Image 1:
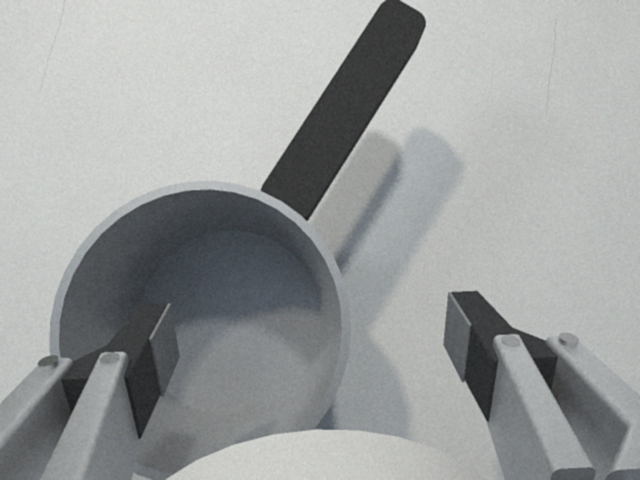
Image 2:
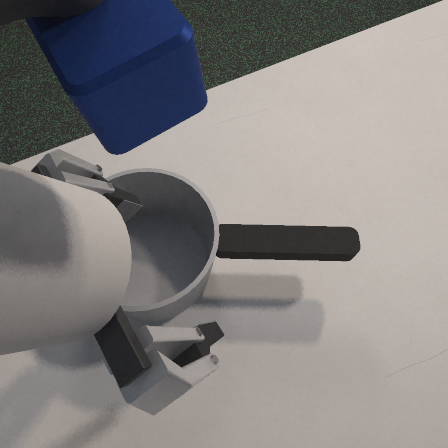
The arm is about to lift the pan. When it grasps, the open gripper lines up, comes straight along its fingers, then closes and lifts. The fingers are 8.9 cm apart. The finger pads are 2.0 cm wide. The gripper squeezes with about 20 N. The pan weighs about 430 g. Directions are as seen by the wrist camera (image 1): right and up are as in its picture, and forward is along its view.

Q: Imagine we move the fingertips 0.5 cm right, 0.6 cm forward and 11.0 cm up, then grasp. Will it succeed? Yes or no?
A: No
